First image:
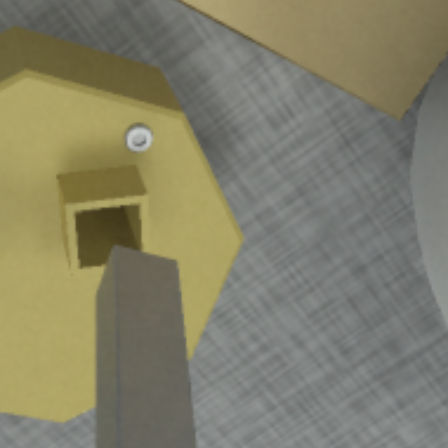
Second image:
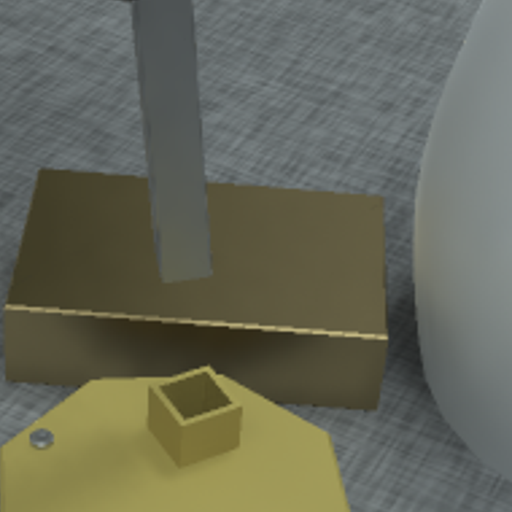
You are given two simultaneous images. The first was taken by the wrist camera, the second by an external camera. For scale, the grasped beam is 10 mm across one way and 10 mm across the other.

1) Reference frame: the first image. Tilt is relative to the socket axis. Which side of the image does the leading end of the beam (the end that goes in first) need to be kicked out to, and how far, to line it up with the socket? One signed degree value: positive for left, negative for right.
8.7°
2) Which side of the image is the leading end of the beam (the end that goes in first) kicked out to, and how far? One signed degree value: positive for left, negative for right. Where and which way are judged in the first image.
-8.7°
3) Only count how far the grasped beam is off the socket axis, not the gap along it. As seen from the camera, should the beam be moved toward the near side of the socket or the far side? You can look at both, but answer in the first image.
far
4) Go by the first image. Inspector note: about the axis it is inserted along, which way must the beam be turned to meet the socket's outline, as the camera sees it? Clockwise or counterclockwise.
counterclockwise
